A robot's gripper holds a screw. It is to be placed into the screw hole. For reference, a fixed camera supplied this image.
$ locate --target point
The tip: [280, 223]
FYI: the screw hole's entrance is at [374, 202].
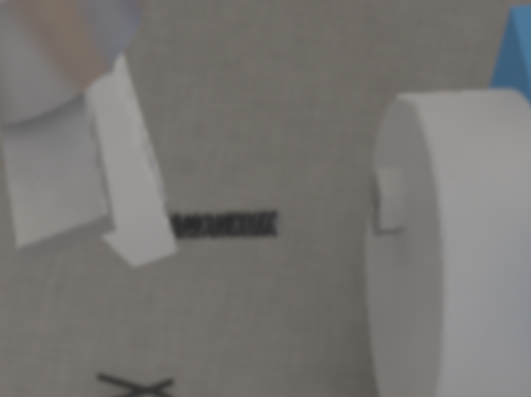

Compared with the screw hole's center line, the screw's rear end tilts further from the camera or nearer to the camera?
Further

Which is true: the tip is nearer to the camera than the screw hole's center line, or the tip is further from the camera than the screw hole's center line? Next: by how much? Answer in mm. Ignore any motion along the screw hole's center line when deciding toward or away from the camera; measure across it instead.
Unclear from this view: somewhere between 9.0 mm nearer and 7.0 mm further. A closer look or another angle would help.

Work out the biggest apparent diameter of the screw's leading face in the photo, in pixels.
29

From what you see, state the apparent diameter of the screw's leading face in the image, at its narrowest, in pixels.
4

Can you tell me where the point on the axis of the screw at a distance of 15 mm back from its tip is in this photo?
[226, 224]

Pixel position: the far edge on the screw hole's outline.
[371, 202]

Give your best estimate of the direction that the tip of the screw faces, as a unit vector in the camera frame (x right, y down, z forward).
[0.98, 0.02, -0.20]

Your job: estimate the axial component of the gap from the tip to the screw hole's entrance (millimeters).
26.1

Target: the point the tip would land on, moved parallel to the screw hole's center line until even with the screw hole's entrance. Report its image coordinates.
[374, 218]
